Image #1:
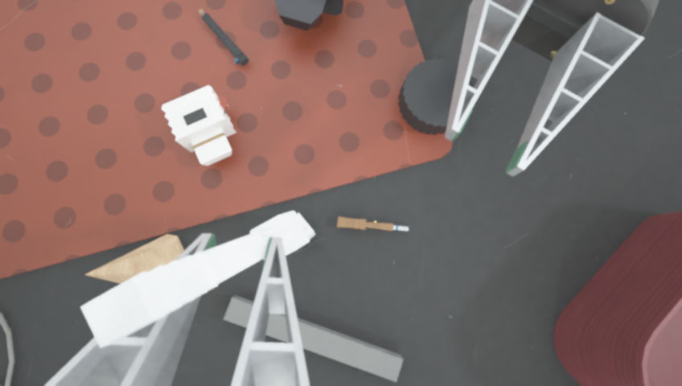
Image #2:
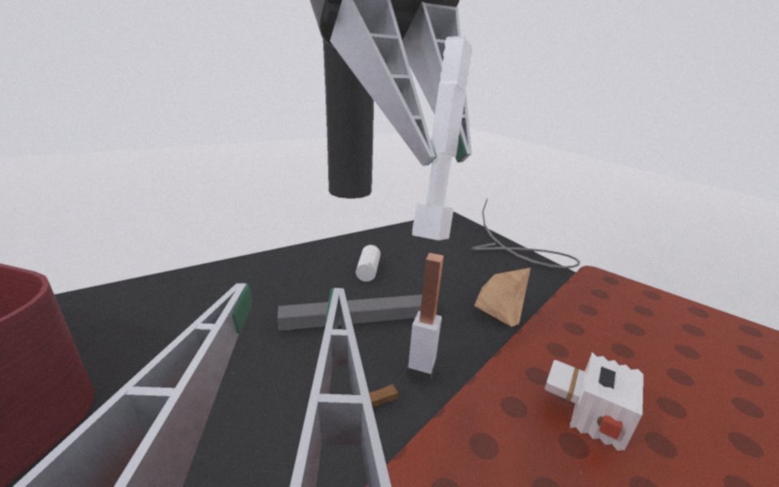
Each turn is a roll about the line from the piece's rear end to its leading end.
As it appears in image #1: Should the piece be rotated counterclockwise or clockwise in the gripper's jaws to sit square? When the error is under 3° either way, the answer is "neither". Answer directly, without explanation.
clockwise
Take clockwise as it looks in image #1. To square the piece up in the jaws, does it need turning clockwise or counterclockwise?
clockwise
